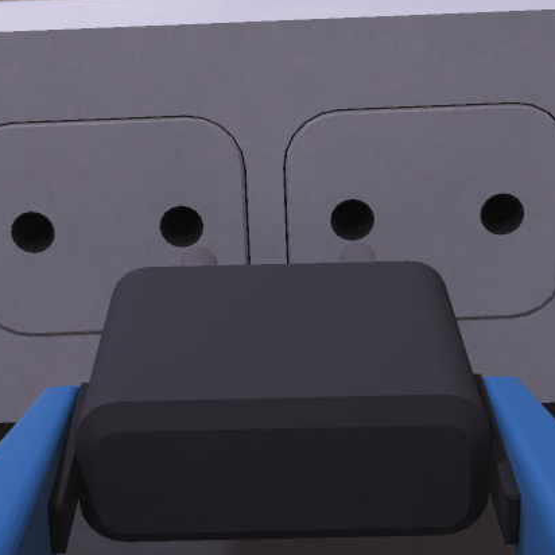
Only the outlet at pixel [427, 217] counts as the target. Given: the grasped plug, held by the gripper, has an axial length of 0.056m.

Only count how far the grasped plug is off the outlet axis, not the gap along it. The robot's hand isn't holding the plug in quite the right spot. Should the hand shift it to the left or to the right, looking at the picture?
It should shift it to the right.
